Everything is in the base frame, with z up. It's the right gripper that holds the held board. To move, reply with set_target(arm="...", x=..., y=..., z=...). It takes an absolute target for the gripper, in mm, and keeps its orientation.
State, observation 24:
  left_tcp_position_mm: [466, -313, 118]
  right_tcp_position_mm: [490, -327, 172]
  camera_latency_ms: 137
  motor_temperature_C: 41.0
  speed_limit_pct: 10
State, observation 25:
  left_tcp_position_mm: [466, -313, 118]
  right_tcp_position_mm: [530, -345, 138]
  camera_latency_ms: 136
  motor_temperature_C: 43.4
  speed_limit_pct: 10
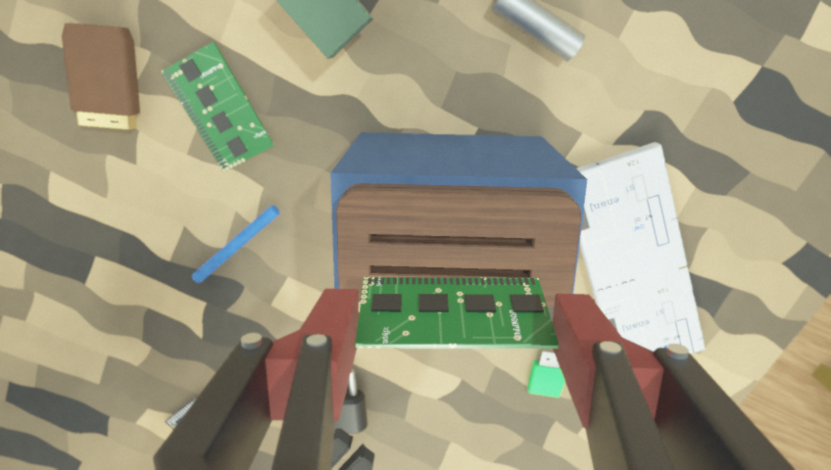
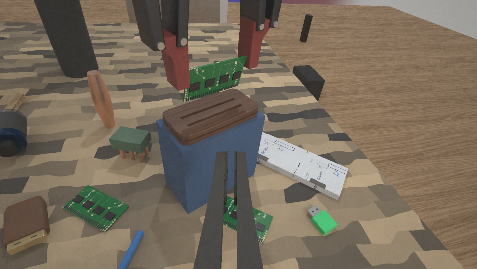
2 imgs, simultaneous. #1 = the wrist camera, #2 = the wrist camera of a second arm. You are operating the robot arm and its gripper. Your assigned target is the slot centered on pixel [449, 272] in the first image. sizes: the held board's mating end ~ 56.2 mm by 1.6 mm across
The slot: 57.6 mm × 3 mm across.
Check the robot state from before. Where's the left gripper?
[466, -313, 118]

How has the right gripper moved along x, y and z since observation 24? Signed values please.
[40, -18, -34]

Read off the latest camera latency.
136 ms
